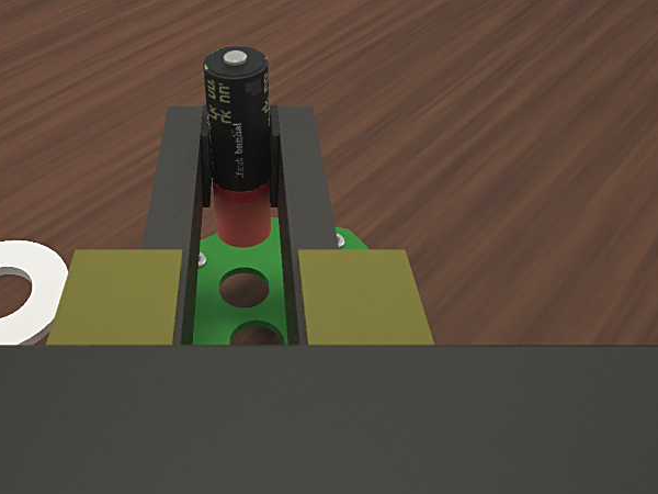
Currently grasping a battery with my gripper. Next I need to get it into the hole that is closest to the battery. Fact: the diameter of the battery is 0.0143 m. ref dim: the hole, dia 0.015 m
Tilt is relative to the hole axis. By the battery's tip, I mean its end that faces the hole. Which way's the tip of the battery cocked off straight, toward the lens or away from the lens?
Toward
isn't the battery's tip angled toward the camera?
yes
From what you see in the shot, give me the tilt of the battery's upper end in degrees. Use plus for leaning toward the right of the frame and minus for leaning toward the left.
-2°
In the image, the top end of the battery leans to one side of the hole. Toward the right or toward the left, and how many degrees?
Toward the left, 2°
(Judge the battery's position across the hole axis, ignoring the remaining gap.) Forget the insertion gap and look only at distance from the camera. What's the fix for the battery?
Move it away from the camera.
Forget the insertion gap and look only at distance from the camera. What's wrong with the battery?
Too close to the camera.
